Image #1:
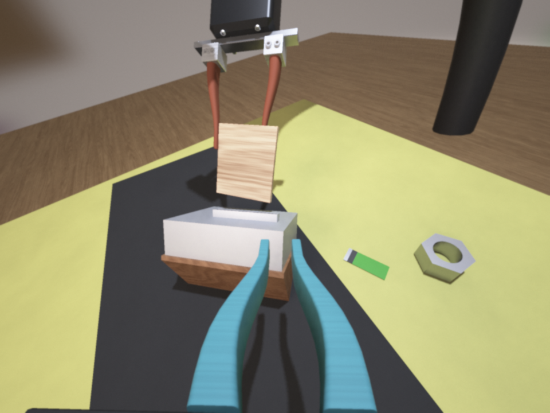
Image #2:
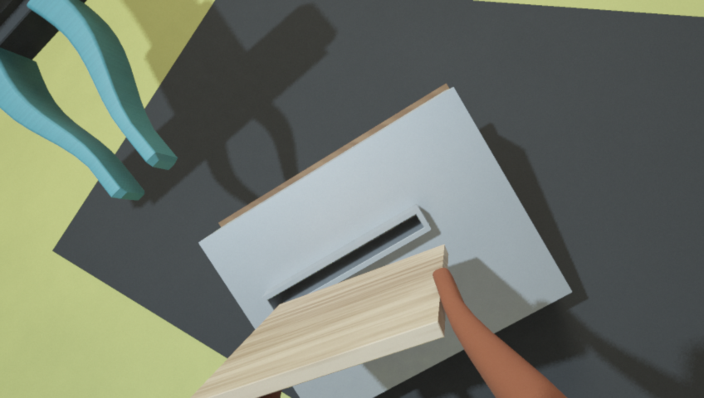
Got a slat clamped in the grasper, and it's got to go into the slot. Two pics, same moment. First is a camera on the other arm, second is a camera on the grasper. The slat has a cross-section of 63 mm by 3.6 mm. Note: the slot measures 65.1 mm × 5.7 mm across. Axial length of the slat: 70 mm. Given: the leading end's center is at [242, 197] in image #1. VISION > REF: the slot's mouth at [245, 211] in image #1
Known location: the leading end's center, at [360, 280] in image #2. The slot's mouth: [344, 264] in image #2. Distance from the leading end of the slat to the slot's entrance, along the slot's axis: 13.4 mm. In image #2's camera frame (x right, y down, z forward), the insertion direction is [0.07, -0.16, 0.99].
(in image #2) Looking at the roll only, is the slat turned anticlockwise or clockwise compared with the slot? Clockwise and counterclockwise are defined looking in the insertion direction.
Clockwise

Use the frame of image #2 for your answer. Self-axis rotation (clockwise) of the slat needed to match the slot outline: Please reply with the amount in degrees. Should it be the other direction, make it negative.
-8

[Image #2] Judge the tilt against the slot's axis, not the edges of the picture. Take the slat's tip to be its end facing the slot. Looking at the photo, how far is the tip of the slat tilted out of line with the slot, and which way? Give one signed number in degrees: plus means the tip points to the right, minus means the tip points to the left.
7°

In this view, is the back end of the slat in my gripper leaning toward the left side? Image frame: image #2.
Yes

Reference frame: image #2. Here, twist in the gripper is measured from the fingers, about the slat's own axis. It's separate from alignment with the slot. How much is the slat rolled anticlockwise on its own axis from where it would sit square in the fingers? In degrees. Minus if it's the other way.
-8
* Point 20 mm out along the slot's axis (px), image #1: [245, 191]
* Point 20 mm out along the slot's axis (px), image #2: [338, 281]
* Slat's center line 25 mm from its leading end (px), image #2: [346, 304]
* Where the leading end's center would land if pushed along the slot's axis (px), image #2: [362, 269]
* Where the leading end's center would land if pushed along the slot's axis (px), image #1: [242, 210]

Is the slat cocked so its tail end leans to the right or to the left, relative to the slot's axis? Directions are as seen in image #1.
Right

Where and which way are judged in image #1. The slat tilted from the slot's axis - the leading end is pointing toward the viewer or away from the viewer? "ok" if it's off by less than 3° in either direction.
Away
